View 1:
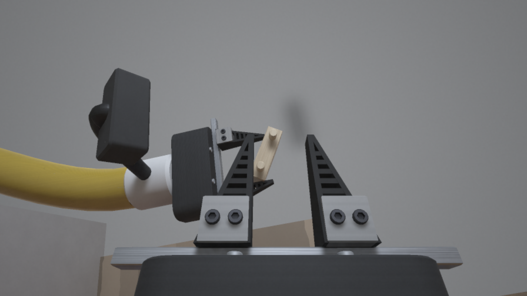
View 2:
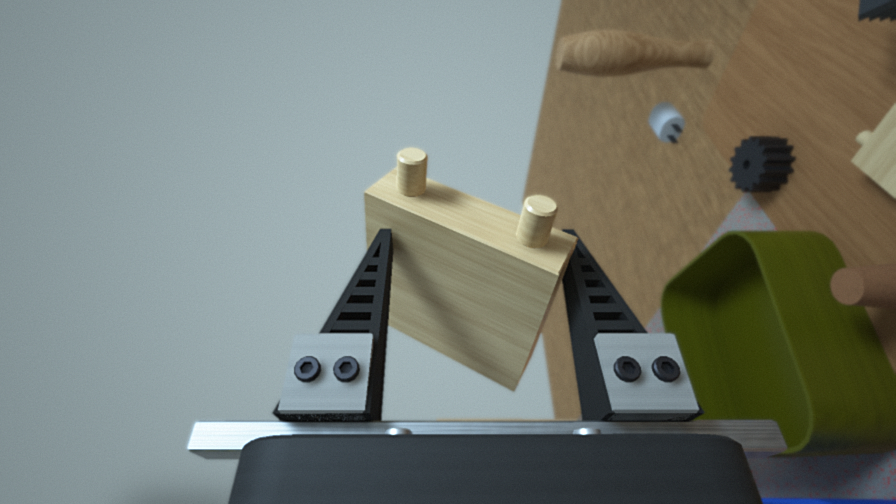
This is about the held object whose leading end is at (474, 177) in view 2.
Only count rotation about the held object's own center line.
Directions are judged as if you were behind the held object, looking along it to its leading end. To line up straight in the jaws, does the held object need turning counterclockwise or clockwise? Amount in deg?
29° clockwise
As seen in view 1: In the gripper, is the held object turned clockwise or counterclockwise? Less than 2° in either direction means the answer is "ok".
Clockwise
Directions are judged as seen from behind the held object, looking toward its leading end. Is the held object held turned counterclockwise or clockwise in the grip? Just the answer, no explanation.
Counterclockwise
